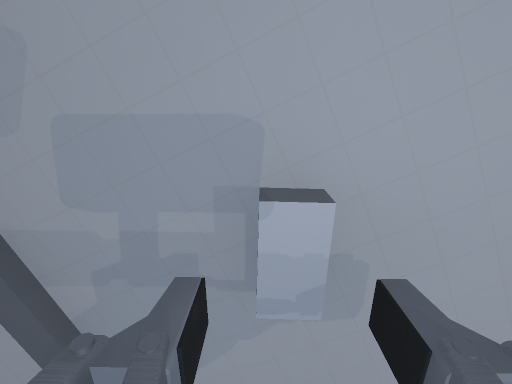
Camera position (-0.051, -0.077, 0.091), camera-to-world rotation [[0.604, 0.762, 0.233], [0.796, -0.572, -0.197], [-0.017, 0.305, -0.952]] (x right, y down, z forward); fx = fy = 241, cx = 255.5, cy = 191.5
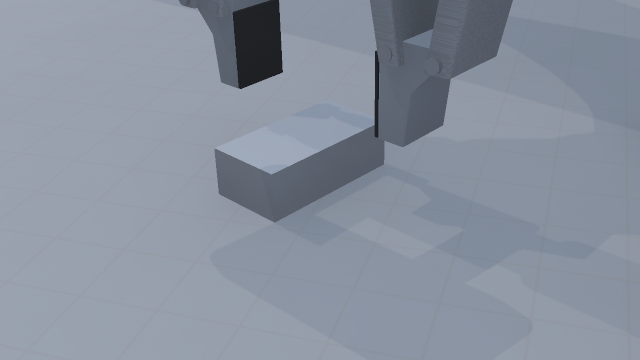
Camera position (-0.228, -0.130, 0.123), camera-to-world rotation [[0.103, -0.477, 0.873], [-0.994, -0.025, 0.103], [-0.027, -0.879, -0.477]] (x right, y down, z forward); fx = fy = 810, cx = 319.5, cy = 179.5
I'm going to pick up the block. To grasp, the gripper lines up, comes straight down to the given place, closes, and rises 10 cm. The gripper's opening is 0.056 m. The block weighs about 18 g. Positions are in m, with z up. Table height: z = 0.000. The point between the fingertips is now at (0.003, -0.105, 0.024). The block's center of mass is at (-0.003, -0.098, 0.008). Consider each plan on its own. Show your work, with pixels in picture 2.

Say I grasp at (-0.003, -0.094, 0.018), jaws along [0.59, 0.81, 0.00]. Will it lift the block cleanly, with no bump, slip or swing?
Open fingertips: (226, 105) and (358, 153)
Their height above the table: 0.018 m
Way in: clear.
Between the pads: nothing. They close 0.002 m short of it.
Answer: No

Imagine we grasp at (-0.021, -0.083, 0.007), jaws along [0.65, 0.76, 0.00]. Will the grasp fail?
Open fingertips: (189, 156) and (307, 219)
Their height above the table: 0.007 m
Way in: clear.
The fingers overlap it by 0.009 m from their tips.
Width at the pads: 0.025 m
Once gripped, the pads press on it head-on.
Weight: about 18 g
Center of mass: (302, 156), 0.021 m horizontally from the middle of where it's gripped
The pads can hold that.
Answer: No

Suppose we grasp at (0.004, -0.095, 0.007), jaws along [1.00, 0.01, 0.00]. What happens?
Open fingertips: (283, 191) and (303, 114)
Their height above the table: 0.007 m
Way in: a finger hits the block at (289, 166).
Answer: A finger hits the block on the way in.

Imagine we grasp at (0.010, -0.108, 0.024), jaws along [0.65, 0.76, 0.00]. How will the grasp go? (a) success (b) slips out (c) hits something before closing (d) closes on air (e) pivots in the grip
Open fingertips: (278, 70) and (402, 116)
Their height above the table: 0.024 m
Way in: clear.
Between the pads: nothing. They close 0.009 m short of it.
Answer: d
